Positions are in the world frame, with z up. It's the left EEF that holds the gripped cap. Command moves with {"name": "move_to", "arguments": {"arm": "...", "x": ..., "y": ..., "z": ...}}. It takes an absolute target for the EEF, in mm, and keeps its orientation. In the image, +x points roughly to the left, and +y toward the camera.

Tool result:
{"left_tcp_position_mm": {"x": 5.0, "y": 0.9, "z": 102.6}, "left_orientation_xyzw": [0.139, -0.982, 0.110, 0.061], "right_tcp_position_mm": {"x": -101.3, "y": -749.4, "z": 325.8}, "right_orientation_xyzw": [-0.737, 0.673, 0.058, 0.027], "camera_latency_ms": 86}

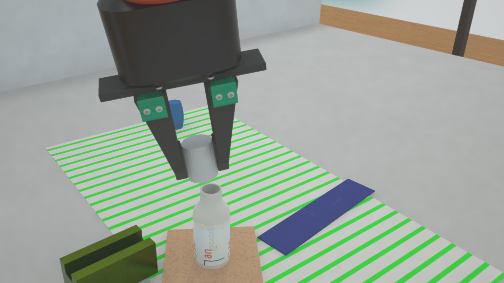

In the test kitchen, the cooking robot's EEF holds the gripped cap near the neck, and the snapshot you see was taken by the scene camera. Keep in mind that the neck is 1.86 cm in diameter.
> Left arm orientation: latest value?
[0.139, -0.982, 0.110, 0.061]

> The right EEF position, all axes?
{"x": -101.3, "y": -749.4, "z": 325.8}

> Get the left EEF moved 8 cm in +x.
{"name": "move_to", "arguments": {"arm": "left", "x": 85.0, "y": 0.9, "z": 102.6}}
